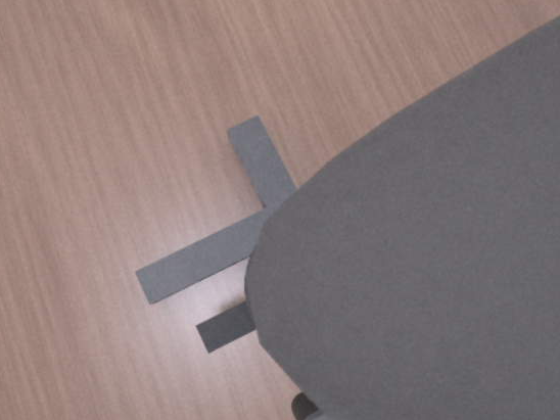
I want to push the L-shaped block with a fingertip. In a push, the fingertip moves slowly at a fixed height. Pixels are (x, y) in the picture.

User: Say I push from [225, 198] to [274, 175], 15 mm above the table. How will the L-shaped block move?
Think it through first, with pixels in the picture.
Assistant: In the picture, it goes mostly right.
The center of mass is at [238, 219].
The push's line passes above the center of mass.
Pushing right, above the center of mass, turns it clockwise.
Answer: It slides, and turns clockwise by about 5° (seen from above).
